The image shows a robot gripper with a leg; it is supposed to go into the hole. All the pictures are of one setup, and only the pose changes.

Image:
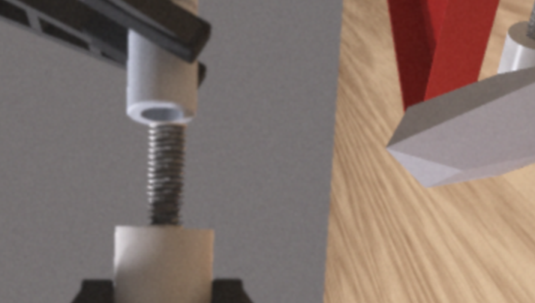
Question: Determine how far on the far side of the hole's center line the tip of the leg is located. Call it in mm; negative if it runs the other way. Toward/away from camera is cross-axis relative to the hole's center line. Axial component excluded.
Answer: -0.1

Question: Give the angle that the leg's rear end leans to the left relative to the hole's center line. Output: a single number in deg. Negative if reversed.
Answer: 1

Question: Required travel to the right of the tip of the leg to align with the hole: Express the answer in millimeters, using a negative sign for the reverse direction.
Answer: -1.4
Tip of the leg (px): (168,124)
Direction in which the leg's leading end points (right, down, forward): [0.03, -1.00, 0.03]
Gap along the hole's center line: 2.0 mm

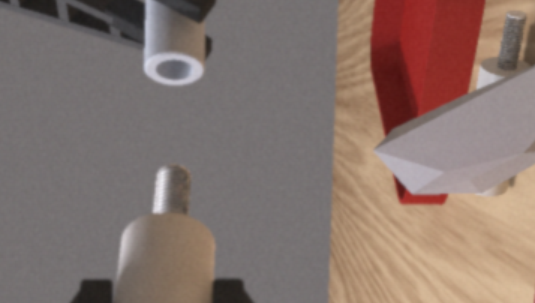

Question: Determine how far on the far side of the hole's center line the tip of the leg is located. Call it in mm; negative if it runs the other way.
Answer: 4.6

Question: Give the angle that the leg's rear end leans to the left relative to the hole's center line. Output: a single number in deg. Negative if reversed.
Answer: 3

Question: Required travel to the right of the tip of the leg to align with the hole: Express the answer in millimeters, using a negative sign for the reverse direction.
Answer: -0.2
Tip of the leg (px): (174,175)
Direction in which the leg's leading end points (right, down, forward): [0.00, -0.72, 0.70]
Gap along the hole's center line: 25.8 mm

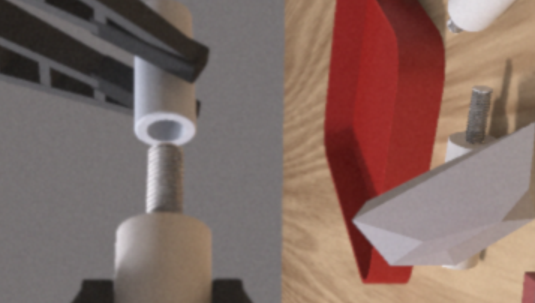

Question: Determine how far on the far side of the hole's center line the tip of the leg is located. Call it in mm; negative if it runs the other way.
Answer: -4.4

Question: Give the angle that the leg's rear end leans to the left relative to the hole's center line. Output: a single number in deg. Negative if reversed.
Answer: 2
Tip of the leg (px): (166,151)
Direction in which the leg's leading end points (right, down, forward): [-0.02, -0.87, 0.49]
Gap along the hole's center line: 8.6 mm

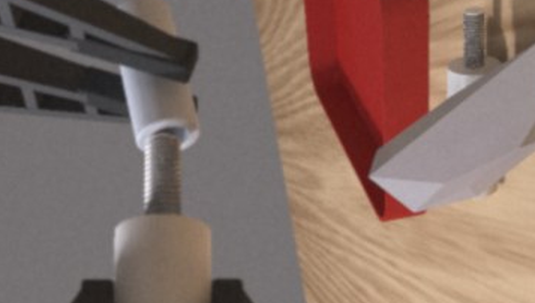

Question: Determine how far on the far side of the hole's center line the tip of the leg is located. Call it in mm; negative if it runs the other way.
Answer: -0.5

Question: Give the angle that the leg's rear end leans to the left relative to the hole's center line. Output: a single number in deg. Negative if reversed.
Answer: 12

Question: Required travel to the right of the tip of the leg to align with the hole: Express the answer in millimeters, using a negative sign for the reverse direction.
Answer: 1.4
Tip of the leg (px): (163,141)
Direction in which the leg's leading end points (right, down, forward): [-0.03, -0.92, 0.38]
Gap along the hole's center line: 0.9 mm

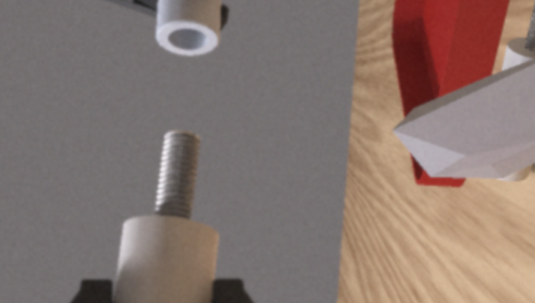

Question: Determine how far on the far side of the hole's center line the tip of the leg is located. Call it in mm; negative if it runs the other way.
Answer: 0.4

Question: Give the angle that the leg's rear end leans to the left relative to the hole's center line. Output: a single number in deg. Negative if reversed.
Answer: 4

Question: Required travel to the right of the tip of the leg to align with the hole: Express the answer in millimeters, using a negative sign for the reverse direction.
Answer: 0.0
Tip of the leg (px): (183,137)
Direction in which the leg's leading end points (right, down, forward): [0.09, -0.94, 0.32]
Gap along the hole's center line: 24.5 mm

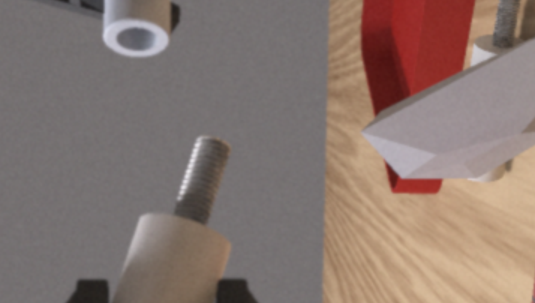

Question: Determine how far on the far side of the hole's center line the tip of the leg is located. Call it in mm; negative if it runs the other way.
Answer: 8.6

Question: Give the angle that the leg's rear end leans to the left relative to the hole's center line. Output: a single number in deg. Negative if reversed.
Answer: 17

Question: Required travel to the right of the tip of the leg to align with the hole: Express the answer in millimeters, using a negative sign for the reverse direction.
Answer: -16.9
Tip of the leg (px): (214,143)
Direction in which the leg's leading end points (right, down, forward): [0.27, -0.90, 0.33]
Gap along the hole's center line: 20.9 mm

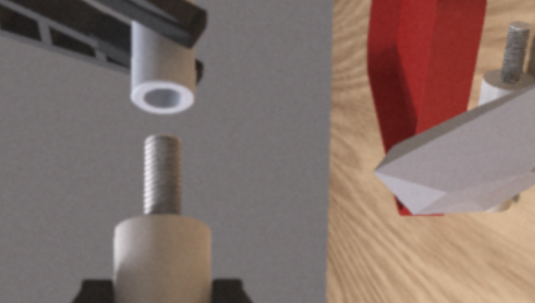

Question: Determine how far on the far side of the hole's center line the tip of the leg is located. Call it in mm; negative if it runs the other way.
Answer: 0.0

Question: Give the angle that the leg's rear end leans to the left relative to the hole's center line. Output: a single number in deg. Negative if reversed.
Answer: 0

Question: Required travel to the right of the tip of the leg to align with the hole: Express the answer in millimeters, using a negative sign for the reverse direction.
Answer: 0.0
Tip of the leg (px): (163,141)
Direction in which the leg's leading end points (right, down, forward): [-0.03, -0.92, 0.38]
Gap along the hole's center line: 10.8 mm

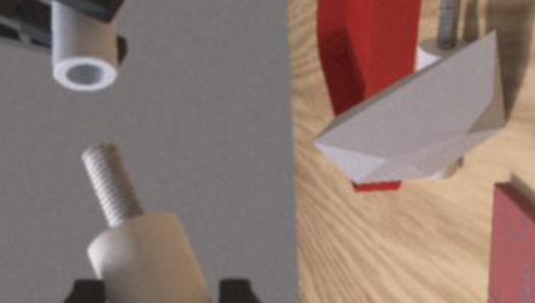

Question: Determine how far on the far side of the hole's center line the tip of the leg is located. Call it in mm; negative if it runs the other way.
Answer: -0.6

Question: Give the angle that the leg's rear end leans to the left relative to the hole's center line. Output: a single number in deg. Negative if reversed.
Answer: -17

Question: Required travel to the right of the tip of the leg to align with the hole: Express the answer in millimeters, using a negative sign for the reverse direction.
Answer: -2.3
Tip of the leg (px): (99,151)
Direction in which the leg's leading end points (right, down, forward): [-0.39, -0.86, 0.33]
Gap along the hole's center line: 19.9 mm
